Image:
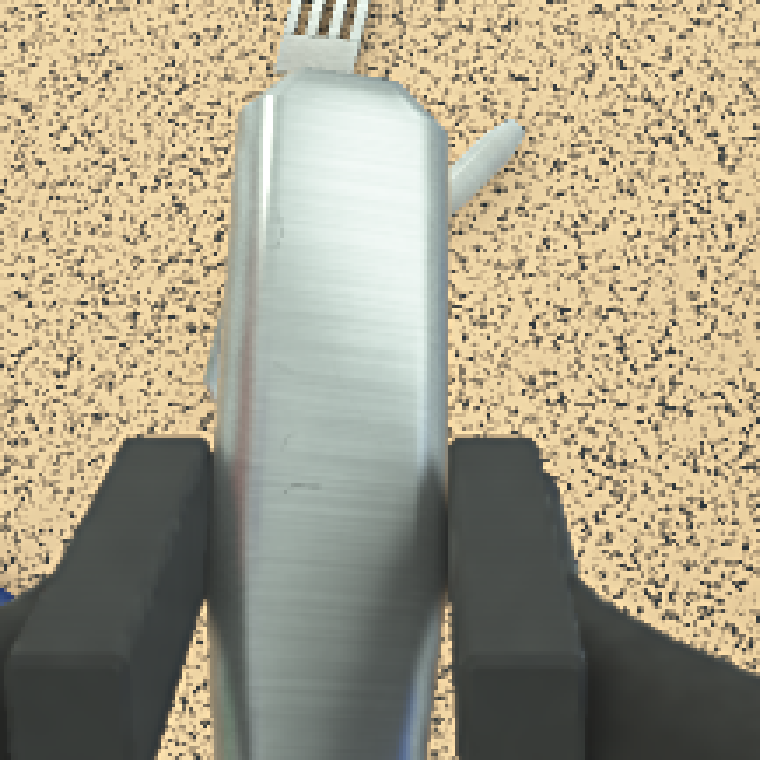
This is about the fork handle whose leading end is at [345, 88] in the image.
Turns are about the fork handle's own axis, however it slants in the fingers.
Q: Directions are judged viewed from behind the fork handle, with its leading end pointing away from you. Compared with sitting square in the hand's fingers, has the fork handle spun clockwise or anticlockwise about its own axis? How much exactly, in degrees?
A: Clockwise, 14 degrees
